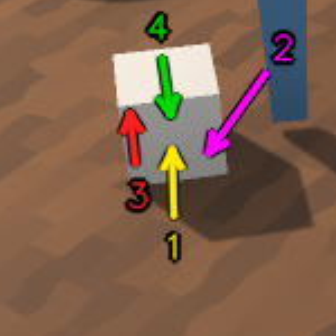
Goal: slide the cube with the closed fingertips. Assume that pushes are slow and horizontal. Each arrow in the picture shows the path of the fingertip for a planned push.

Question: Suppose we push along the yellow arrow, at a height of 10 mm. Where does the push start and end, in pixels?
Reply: From (173, 215) to (172, 149)

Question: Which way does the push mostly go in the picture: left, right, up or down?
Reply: up

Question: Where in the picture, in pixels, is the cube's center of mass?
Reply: (170, 114)

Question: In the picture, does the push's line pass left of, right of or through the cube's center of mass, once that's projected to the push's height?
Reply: Through it

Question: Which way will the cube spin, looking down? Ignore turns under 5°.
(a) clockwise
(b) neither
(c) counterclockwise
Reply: b
